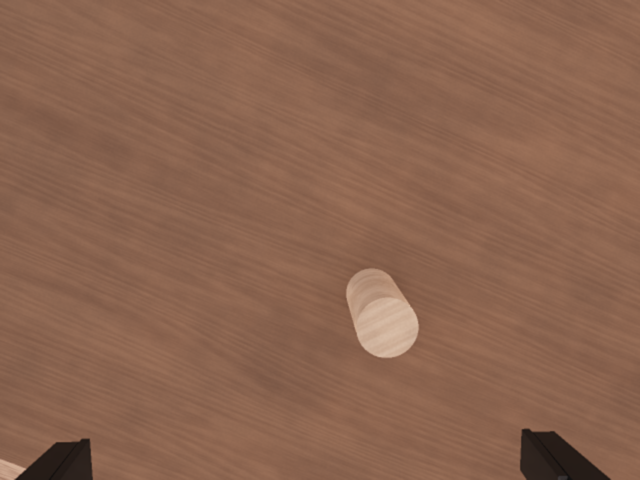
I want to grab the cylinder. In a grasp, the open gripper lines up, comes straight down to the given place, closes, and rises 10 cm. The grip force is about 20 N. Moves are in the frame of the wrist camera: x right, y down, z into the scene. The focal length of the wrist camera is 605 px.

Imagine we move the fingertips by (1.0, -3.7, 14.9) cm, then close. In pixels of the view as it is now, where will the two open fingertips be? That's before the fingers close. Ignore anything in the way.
(237, 258) and (433, 255)

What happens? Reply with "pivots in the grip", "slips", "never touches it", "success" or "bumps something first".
never touches it

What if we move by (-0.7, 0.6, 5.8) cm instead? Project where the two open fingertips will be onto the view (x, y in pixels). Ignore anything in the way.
(142, 410) and (435, 404)

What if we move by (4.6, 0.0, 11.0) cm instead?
(317, 356) and (544, 351)
